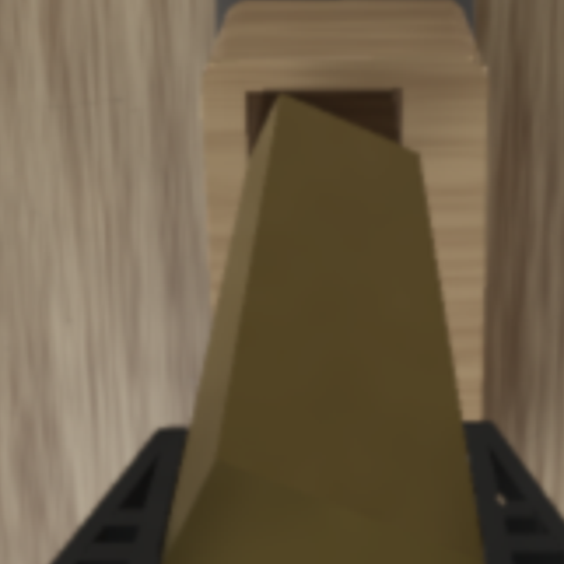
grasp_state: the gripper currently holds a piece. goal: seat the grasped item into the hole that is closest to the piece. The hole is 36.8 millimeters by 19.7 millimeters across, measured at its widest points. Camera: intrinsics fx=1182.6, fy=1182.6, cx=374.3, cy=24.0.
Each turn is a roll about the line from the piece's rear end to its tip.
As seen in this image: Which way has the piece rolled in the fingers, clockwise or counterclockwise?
Clockwise
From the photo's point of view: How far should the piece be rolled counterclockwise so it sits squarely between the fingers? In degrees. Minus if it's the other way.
25
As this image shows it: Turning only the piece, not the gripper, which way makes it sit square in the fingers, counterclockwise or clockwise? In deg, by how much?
25 degrees counterclockwise
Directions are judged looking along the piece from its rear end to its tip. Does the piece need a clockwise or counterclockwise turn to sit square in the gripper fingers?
Counterclockwise
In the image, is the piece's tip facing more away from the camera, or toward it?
Away
